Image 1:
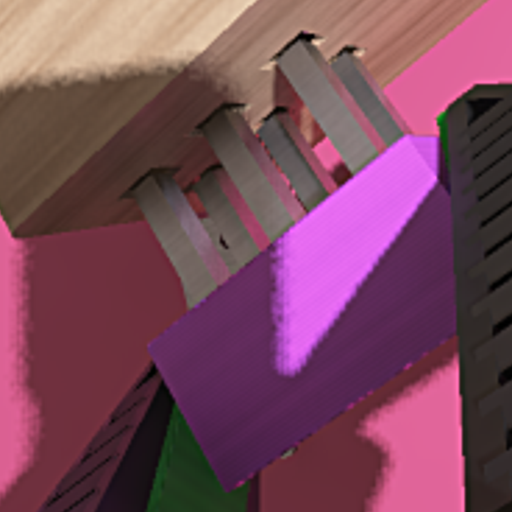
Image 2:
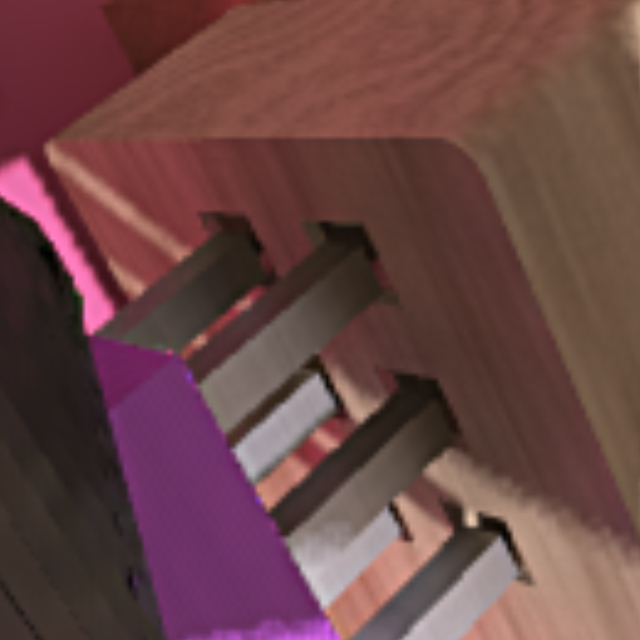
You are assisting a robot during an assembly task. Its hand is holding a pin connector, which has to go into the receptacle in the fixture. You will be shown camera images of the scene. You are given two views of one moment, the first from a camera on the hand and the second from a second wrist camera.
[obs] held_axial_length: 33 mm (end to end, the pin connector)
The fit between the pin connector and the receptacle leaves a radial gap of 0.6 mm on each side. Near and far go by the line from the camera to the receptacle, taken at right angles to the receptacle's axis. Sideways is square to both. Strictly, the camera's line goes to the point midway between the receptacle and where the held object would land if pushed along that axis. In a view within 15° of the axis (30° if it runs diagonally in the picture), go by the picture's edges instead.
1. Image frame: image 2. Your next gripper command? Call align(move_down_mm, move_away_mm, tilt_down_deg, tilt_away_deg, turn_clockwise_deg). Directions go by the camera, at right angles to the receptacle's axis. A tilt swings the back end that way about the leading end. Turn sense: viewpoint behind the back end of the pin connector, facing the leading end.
align(-0.4, 0.2, 0, 0, 0)

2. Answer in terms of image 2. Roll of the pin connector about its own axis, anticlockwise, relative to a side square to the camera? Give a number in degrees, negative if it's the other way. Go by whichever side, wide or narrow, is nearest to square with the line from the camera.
-34
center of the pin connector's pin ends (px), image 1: [247, 121]
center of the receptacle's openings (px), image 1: [247, 121]
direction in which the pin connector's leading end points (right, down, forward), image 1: [-0.56, -0.78, 0.28]
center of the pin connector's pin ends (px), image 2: [366, 400]
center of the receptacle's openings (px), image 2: [362, 395]
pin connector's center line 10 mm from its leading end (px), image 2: [268, 491]
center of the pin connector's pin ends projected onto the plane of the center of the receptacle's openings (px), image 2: [367, 399]
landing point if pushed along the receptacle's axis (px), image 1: [247, 120]
